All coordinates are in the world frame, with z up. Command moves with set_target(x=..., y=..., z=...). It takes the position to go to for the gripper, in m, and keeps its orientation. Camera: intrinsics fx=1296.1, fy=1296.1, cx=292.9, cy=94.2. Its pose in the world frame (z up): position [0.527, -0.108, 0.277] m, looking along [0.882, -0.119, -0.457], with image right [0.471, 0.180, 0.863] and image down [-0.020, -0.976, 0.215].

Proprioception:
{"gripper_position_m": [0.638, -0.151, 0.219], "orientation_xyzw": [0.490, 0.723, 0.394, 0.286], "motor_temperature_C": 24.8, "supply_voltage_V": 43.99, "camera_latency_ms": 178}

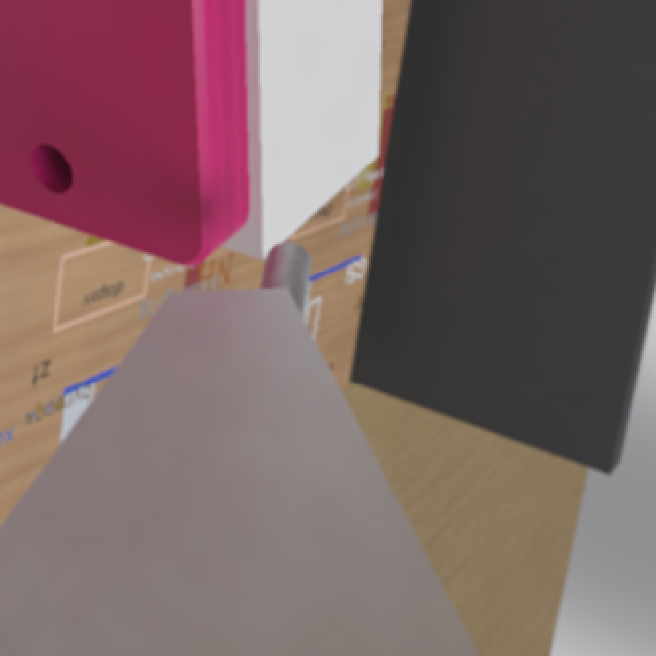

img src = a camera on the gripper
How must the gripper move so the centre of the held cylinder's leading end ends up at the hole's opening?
set_target(x=0.638, y=-0.149, z=0.184)
